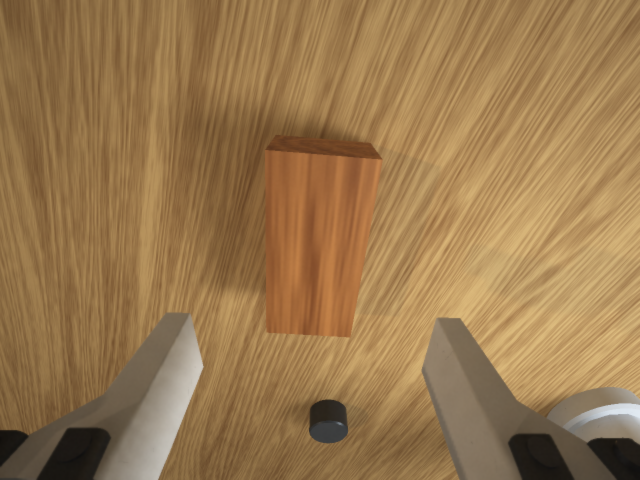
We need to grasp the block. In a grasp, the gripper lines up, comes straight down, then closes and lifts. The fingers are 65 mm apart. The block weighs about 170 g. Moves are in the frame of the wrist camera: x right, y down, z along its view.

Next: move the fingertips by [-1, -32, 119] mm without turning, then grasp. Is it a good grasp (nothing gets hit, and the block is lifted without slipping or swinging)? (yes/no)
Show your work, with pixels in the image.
Open fingertips: [267, 234] and [363, 236]
Their height above the table: 10 mm
Way in: clear.
The fingers overlap it by 31 mm from their tips.
Width at the pads: 59 mm
Once gripped, the pads press on it head-on.
Weight: about 170 g
Center of mass: [315, 242], 1 mm horizontally from the middle of where it's gripped
The pads can hold that.
Answer: yes

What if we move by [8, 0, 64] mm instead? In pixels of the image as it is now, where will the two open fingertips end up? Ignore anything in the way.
[265, 297] and [396, 300]
